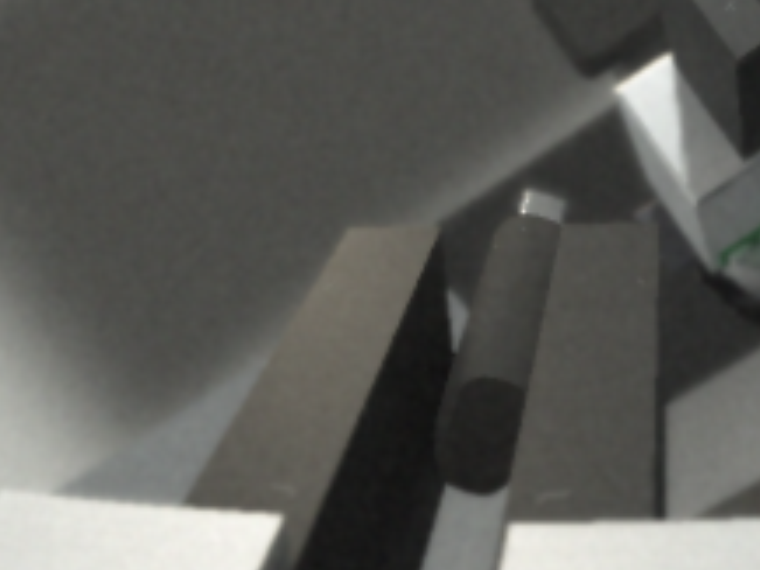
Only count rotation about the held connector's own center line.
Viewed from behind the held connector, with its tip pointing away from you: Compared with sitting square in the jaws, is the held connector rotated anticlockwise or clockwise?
Clockwise
